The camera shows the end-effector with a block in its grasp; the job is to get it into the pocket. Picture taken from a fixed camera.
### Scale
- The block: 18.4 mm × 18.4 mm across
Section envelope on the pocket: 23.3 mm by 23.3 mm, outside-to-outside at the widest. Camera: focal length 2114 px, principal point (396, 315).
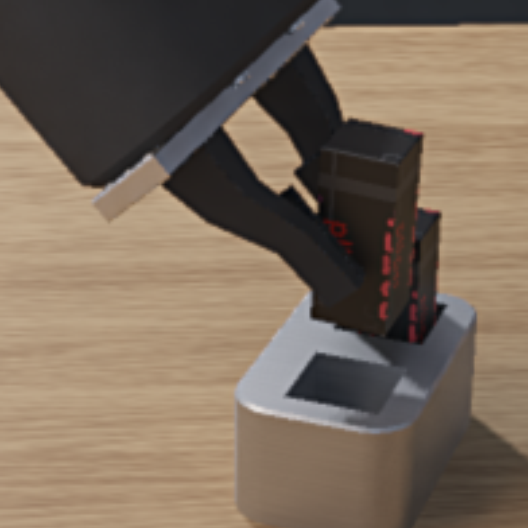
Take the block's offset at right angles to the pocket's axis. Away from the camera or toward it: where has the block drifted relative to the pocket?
Away from it
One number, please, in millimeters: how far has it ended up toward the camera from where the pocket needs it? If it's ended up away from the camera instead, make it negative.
-6 mm
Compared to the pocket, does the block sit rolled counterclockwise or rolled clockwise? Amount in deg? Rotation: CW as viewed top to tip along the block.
clockwise, 1 deg
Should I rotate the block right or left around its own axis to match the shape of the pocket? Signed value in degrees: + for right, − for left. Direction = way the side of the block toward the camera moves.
1
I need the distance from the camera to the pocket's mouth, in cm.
50.2 cm
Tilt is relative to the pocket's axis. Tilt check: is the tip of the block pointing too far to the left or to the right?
left
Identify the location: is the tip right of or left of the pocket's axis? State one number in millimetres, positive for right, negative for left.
3
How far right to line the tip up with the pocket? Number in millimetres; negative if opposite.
-3
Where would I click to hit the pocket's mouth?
(346, 382)
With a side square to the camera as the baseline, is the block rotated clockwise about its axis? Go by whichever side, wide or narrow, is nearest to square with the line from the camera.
yes
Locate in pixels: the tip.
(359, 311)
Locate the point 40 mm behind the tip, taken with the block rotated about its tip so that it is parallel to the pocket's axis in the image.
(365, 155)
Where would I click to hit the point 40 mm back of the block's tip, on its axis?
(371, 158)
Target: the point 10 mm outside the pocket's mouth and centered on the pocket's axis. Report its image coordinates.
(347, 345)
